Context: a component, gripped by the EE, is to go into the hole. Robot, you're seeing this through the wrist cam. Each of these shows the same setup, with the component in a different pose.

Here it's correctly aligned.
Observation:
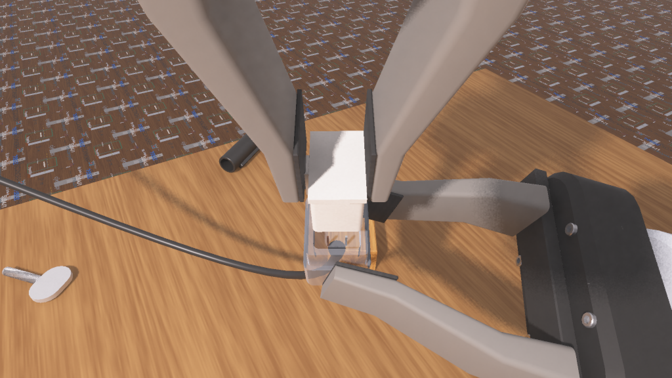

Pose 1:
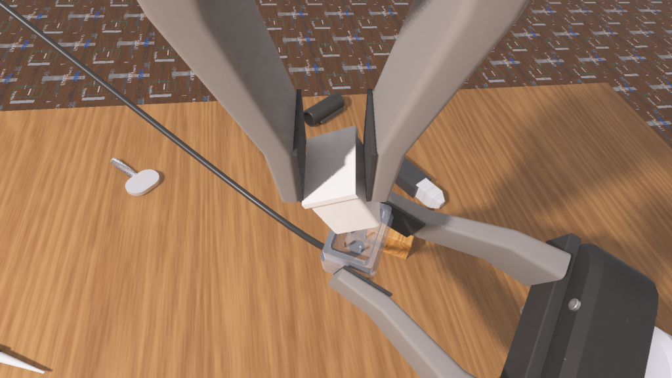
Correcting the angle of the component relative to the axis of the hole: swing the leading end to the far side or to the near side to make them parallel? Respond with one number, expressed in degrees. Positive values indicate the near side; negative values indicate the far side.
-8

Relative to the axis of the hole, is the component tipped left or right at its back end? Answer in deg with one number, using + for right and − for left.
-23
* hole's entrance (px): [357, 228]
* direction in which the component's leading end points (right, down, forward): [0.41, 0.51, 0.76]
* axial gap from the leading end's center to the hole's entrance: 33 mm

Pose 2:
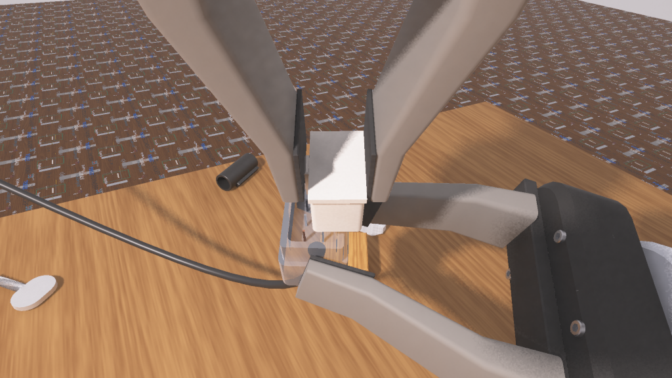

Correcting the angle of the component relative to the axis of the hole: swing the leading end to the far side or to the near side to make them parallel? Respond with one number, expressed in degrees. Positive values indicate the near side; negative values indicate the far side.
5

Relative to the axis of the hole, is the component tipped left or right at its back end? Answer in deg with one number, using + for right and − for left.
0
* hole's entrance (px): [314, 212]
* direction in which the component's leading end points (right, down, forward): [0.00, 0.53, 0.85]
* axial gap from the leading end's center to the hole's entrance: 7 mm

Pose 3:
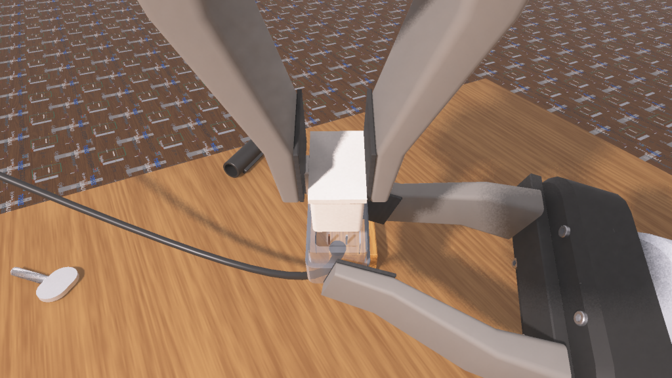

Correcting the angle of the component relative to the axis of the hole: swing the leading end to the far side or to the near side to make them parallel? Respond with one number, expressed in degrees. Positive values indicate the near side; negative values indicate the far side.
1

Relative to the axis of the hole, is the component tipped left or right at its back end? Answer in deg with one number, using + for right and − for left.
0
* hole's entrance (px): [337, 217]
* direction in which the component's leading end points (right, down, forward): [0.00, 0.53, 0.85]
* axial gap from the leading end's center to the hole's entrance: 16 mm

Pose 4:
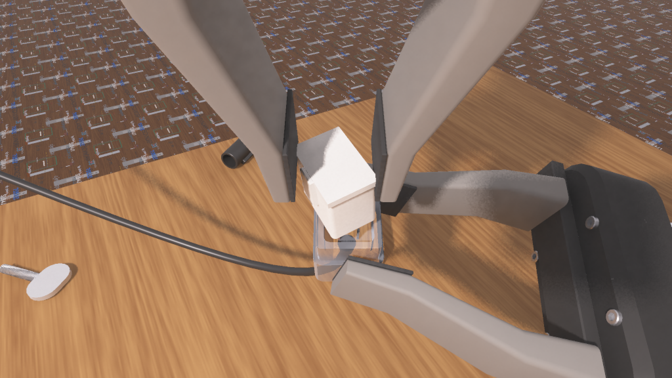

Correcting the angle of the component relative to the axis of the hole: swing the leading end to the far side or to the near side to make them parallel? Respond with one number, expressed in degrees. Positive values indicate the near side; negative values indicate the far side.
-4

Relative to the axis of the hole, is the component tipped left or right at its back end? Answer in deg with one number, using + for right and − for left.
-4
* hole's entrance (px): [348, 210]
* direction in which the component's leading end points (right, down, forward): [0.07, 0.59, 0.80]
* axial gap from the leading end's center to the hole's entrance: 4 mm

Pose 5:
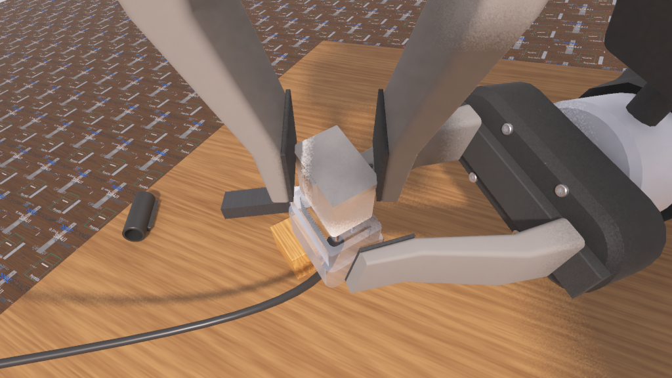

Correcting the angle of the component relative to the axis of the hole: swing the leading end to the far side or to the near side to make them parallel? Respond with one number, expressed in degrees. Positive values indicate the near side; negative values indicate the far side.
0

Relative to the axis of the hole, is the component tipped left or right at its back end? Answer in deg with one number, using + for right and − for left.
0
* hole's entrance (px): [335, 210]
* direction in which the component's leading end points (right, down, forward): [0.00, 0.53, 0.85]
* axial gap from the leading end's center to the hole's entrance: 6 mm

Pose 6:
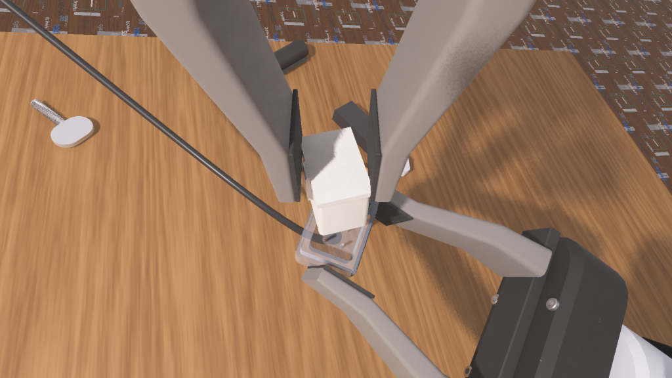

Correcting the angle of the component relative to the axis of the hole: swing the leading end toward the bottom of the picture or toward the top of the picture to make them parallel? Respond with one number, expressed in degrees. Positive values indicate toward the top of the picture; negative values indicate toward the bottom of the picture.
16

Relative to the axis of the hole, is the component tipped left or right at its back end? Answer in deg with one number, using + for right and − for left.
-6
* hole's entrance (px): [341, 223]
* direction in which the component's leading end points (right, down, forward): [0.00, 0.53, 0.85]

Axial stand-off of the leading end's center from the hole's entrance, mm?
Can't tell exactly from nearly end-on: probably 6 to 21 mm. A look from the side would settle it.

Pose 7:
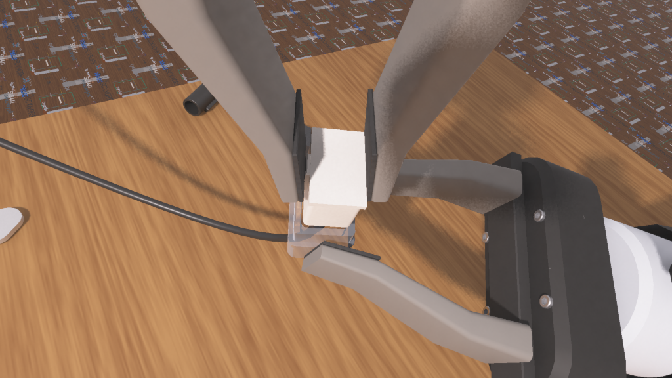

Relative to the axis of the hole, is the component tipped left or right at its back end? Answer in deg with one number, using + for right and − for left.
2
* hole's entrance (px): [325, 196]
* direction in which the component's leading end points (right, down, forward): [-0.17, 0.40, 0.90]
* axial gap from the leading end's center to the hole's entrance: 7 mm
